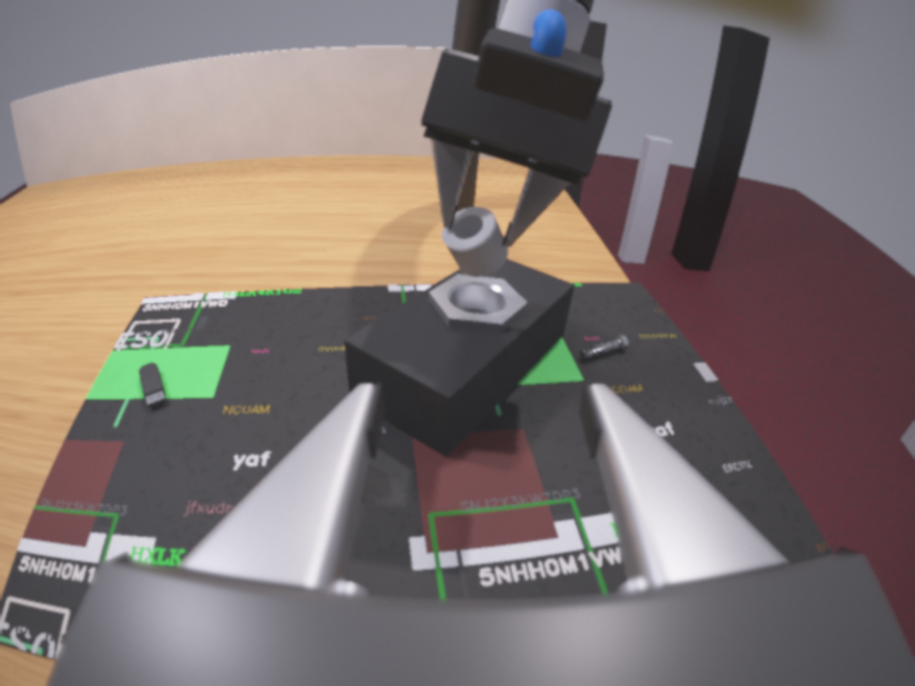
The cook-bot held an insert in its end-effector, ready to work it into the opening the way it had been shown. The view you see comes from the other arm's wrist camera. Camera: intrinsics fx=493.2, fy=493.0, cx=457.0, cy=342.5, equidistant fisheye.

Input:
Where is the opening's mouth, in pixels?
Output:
[478, 297]
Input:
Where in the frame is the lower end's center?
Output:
[482, 255]
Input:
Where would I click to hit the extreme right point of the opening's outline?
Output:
[506, 300]
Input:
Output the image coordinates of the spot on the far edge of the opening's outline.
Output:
[479, 283]
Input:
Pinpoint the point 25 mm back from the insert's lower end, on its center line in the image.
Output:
[470, 230]
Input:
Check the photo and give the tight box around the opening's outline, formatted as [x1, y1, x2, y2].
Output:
[450, 283, 506, 312]
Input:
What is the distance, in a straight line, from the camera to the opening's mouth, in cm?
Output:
34.2 cm
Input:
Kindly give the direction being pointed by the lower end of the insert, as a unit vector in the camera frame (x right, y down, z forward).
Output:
[0.34, 0.46, 0.82]
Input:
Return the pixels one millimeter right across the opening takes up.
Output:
1.4
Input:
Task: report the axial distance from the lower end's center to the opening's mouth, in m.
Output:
0.0360 m
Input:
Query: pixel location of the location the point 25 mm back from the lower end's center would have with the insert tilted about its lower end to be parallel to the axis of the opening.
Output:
[486, 219]
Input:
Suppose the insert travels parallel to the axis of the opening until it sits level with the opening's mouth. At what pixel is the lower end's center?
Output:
[477, 302]
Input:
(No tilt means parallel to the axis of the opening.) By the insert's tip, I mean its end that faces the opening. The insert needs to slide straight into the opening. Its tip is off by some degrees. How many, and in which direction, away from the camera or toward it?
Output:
26.3 degrees, away from the camera.
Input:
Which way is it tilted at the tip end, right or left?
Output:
right
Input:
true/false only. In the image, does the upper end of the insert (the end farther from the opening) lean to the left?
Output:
true
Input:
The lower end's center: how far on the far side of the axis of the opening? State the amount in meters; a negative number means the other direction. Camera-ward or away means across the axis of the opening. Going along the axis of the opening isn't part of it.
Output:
-0.0066
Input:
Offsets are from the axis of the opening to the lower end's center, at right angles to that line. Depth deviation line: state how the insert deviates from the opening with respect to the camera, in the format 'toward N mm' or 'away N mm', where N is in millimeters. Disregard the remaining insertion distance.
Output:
toward 6.6 mm
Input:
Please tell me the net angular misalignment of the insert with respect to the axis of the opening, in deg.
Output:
33.3 degrees
